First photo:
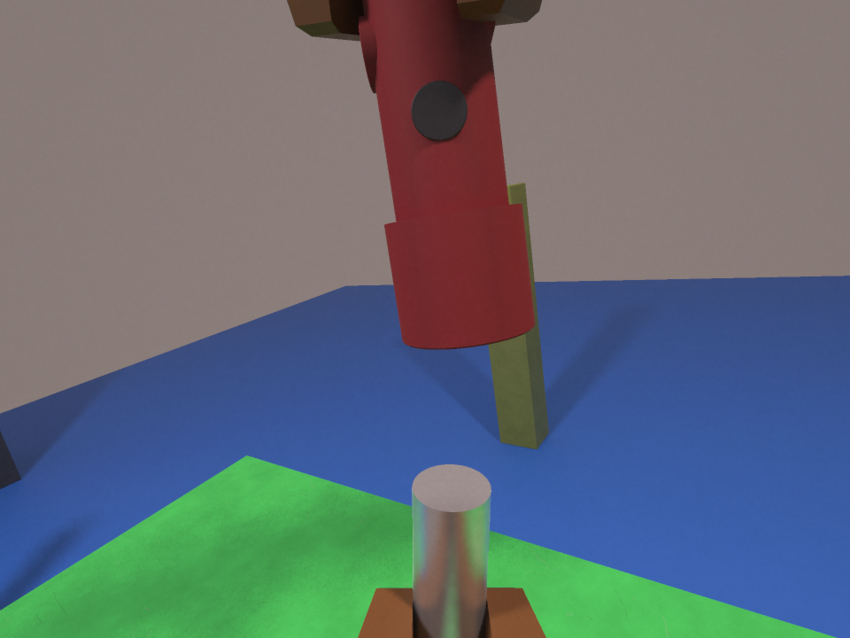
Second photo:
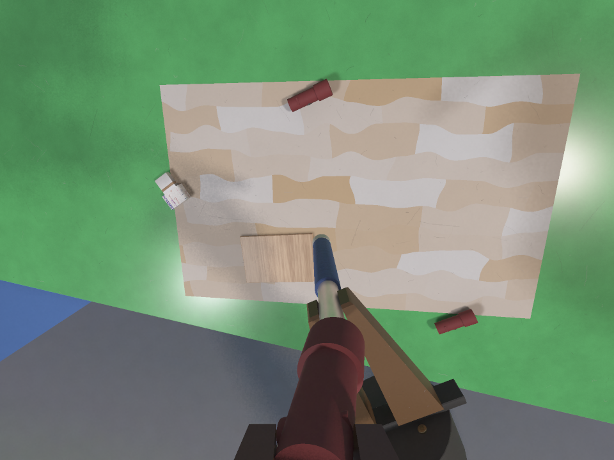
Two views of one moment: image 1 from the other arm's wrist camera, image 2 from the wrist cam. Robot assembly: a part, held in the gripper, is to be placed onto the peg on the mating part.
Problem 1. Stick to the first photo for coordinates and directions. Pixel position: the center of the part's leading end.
(467, 332)
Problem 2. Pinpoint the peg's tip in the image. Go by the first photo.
(451, 486)
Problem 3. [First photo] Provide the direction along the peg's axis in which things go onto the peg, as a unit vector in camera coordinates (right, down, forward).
[0.00, 0.96, 0.27]
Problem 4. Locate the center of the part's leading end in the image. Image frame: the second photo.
(335, 343)
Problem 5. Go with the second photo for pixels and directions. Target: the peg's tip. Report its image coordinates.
(334, 336)
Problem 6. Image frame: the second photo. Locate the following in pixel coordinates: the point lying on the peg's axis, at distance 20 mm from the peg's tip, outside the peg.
(338, 365)
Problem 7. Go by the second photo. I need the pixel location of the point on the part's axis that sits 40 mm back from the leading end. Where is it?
(319, 429)
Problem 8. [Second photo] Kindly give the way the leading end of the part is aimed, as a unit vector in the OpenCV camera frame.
[0.18, -0.20, 0.96]
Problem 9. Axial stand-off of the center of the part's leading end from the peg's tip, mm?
20.9 mm
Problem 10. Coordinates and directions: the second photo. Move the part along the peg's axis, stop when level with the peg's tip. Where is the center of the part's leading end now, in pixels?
(331, 315)
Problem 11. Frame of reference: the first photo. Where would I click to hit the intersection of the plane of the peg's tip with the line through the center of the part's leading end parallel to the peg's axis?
(464, 453)
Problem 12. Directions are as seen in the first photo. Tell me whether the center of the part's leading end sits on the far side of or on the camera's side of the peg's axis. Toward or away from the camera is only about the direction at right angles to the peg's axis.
far side
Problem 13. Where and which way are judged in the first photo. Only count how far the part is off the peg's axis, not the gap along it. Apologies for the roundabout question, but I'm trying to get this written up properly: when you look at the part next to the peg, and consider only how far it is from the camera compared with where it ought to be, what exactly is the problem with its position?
It's too far from the camera
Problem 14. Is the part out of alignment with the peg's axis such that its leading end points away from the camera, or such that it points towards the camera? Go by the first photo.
towards
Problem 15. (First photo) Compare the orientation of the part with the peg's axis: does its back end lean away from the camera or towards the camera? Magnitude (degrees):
away, 5°
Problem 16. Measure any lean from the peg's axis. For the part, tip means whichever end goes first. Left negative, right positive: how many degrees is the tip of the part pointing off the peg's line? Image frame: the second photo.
10°
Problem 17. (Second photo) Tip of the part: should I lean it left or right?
Left.
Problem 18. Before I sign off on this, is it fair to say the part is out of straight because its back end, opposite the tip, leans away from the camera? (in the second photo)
No
